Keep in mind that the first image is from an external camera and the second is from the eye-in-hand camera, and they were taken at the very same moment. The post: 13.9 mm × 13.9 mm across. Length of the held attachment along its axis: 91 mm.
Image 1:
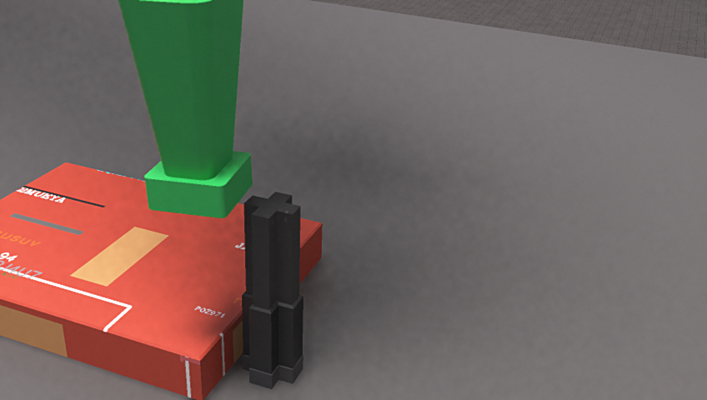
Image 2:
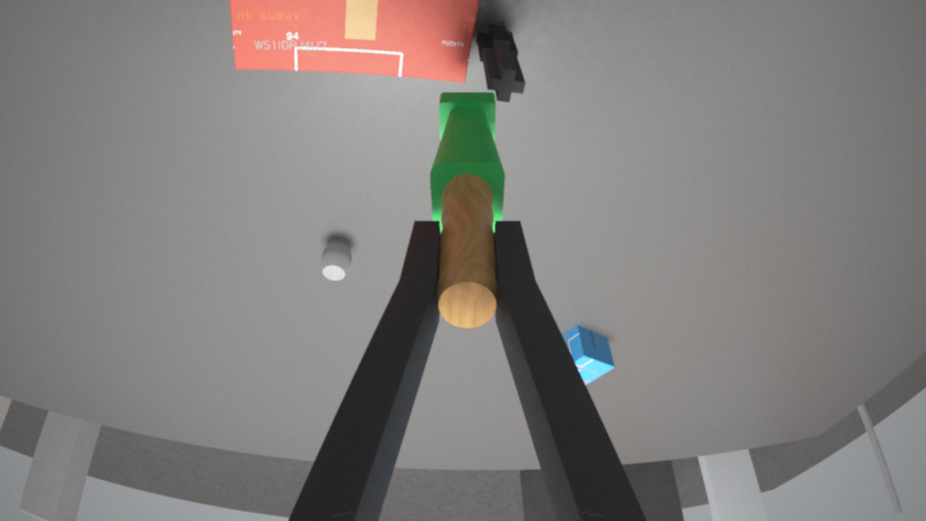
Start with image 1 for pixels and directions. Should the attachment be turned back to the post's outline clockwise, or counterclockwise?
clockwise
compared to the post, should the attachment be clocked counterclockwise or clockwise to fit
clockwise
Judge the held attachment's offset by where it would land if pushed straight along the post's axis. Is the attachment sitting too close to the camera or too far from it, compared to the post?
Too close
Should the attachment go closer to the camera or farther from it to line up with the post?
Farther
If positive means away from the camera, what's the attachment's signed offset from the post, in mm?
-4 mm
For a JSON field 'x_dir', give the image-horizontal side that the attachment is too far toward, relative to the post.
left
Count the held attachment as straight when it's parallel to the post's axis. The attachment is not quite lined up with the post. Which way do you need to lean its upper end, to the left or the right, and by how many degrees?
To the right, 2°
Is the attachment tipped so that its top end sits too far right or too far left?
left
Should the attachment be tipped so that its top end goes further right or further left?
right
